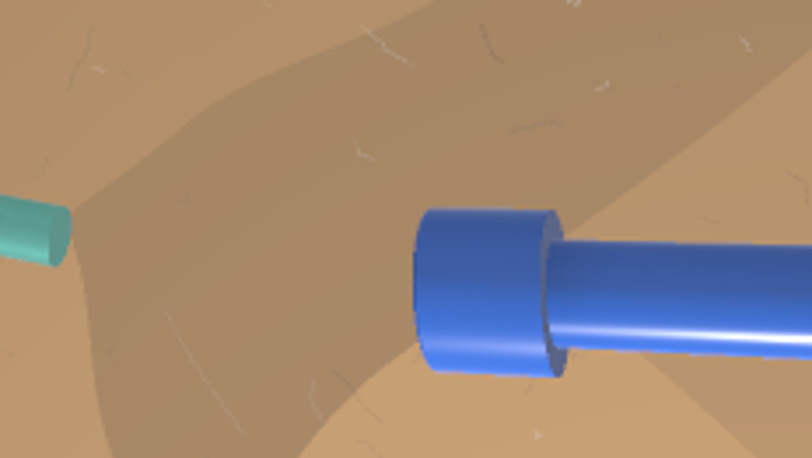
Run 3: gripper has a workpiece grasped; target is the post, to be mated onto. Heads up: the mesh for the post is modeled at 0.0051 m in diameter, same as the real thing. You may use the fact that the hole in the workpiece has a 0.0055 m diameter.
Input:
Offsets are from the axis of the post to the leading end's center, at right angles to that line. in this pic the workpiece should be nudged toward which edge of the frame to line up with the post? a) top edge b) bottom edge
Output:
b

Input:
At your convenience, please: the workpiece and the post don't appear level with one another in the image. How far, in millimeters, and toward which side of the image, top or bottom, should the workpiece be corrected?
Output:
Toward the bottom, 1.7 mm

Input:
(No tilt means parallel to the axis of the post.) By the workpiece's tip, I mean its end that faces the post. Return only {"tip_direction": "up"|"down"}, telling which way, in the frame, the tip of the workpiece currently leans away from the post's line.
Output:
{"tip_direction": "down"}

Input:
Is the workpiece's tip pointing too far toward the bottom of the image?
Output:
Yes

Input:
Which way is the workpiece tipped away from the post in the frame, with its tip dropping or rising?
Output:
dropping

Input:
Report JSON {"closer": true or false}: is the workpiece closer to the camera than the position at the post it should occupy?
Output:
{"closer": false}

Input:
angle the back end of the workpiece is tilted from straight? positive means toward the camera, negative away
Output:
+3.1°

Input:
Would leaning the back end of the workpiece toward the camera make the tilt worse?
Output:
Yes

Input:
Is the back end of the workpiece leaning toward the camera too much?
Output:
Yes
